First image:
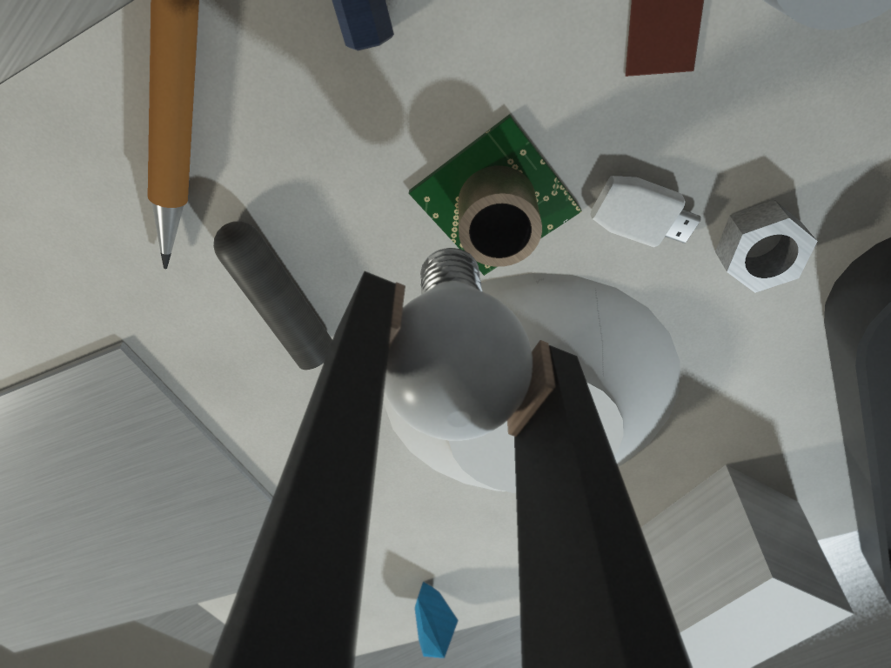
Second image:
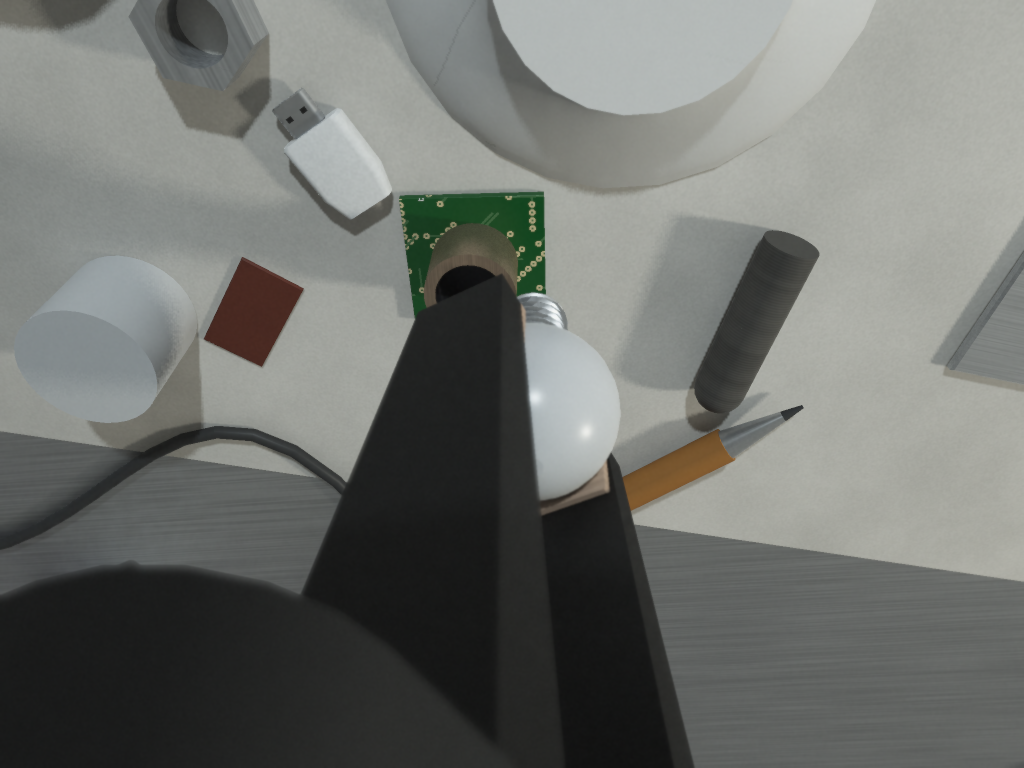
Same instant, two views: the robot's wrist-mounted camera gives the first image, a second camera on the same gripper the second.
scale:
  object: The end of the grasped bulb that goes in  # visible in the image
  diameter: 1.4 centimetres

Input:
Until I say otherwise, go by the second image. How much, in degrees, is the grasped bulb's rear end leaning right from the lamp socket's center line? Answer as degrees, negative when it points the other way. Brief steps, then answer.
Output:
Leading end at [533, 321]
30 mm back along its center line: [531, 405]
If it were straight, that would be at [533, 412]
The difference has a component of 2.3 px left
At about 5.78 px/mm, that's 2.3 / 5.78 = 0.4 mm
Its rear end leans asin(0.4 / 30) = 1° that way, so its leading end points right
Answer: -1

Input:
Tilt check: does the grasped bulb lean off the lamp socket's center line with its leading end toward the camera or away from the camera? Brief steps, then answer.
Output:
If it were straight, the grasped bulb would be seen about 32° from end-on
It's seen about 29° from end-on
Its rear end leans 32 - 29 = 3° toward the camera, so its leading end points away from the camera
Answer: Away

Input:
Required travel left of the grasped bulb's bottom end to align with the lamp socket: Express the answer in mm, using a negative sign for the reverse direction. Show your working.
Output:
Leading end at [533, 321], lamp socket at [470, 296]
Gap along the axis ≈ 6.8 mm
Pushed straight in, it lands at [533, 304]
Its miss has a component of 64.2 px right
Scale that way ≈ 4.73 px/mm
Offset = 64.2 / 4.73 = 13.6 mm
Answer: 13.6
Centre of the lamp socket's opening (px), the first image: [500, 231]
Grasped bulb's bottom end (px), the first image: [450, 271]
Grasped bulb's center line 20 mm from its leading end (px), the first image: [453, 325]
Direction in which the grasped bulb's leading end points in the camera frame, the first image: [-0.03, -0.64, 0.77]
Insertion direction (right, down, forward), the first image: [0.00, -0.61, 0.79]
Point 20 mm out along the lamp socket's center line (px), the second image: [462, 349]
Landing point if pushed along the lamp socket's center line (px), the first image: [450, 255]
